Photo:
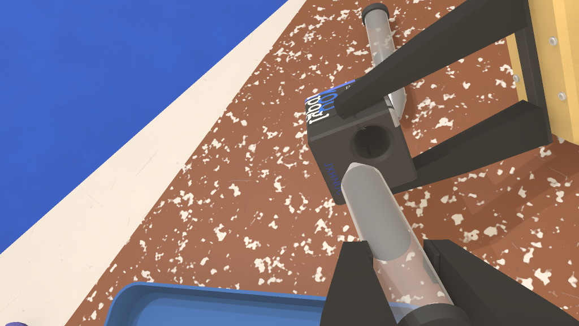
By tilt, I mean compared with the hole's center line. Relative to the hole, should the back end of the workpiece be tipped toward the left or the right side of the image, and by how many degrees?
Toward the left side, 6 degrees

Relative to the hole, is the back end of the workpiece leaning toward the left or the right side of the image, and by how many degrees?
Toward the right side, 6 degrees

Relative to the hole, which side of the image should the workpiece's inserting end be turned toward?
Right

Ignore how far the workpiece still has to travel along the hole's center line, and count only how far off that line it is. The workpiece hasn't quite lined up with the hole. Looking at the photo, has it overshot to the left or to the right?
It has overshot to the left.

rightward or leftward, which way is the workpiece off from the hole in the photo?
leftward

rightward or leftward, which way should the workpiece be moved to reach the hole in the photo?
rightward

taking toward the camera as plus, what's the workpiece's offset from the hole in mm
+6 mm

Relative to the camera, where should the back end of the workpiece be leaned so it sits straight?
Away from the camera
